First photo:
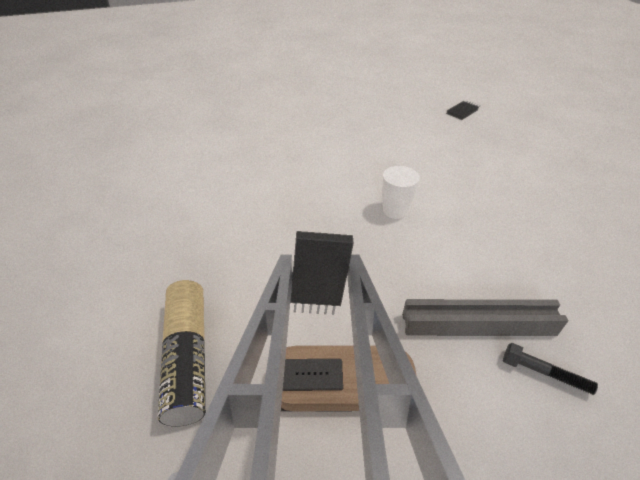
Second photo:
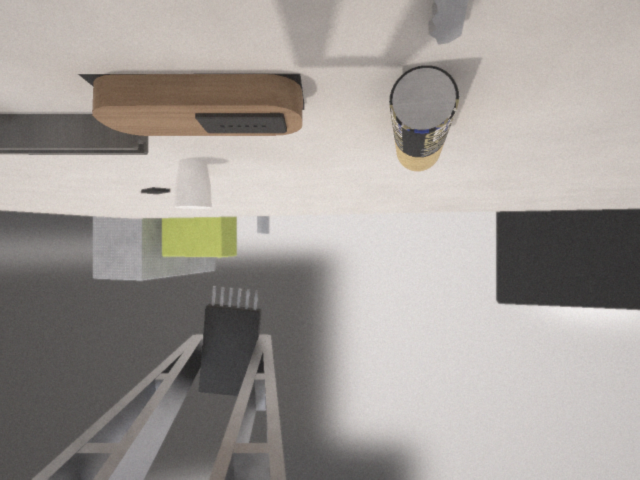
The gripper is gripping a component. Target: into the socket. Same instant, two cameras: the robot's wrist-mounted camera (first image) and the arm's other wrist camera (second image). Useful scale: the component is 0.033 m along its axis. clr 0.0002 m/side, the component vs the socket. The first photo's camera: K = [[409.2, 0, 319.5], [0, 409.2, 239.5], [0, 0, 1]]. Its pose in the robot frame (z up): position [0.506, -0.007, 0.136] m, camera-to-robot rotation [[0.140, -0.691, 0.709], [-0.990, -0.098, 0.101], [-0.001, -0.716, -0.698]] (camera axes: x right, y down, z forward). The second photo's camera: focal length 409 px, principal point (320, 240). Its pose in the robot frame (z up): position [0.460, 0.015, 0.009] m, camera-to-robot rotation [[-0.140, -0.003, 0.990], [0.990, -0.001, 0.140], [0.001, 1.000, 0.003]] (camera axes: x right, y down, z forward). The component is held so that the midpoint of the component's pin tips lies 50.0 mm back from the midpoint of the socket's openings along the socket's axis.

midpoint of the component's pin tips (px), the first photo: (313, 312)
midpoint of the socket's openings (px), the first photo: (311, 373)
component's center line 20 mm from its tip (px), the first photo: (320, 269)
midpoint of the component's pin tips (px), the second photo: (235, 288)
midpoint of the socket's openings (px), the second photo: (243, 126)
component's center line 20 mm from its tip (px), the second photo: (230, 353)
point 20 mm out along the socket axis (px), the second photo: (242, 190)
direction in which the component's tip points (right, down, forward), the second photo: [0.10, -0.99, -0.09]
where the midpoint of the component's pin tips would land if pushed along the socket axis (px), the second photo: (238, 125)
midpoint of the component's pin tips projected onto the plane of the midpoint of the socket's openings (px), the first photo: (315, 374)
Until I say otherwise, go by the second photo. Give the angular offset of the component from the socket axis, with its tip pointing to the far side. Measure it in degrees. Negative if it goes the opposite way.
-10.8
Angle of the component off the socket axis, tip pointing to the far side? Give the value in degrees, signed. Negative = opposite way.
-10.8
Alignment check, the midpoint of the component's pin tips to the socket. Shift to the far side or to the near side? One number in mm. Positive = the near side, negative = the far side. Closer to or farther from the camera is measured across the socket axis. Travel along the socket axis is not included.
0
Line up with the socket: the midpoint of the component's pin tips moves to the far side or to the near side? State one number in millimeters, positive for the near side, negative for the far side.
0
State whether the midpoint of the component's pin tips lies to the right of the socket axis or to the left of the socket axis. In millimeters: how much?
1 mm left
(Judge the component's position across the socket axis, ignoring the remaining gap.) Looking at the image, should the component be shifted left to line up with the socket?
No
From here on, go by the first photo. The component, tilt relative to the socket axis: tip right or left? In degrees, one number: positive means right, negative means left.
-6.4
